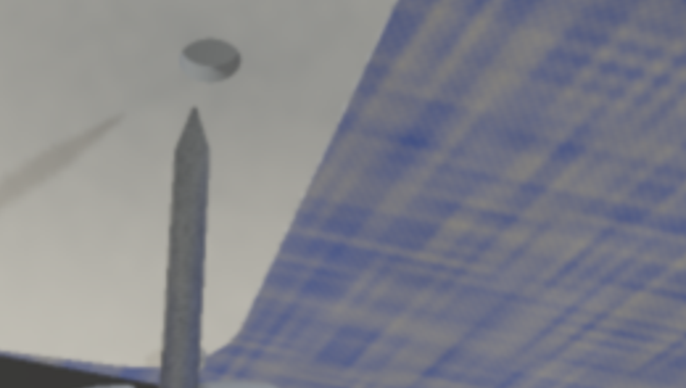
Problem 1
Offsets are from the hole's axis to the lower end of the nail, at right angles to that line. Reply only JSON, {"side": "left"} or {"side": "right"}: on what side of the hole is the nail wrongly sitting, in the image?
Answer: {"side": "left"}
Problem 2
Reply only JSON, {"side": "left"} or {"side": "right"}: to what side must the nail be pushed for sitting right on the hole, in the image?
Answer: {"side": "right"}
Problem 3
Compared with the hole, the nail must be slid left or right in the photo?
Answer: Right
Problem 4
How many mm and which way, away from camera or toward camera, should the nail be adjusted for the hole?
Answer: 1 mm toward the camera.
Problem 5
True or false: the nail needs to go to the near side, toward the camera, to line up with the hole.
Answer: True
